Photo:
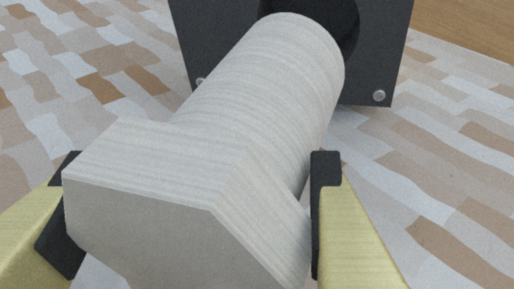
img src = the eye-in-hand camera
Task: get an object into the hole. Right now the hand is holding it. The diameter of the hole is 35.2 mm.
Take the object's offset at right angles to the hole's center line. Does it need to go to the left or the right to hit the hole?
right
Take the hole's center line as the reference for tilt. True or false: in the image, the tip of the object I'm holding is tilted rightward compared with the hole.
True
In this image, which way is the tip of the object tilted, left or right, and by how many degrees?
Right, 8 degrees
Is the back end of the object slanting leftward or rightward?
It slants leftward.
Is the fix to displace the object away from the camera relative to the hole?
No
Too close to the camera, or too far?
Too far.
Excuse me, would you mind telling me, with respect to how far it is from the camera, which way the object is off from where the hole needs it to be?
Too far from the camera
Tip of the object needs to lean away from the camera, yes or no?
Yes
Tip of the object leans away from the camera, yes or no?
No
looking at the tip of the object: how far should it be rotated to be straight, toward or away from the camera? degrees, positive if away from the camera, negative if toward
+3°
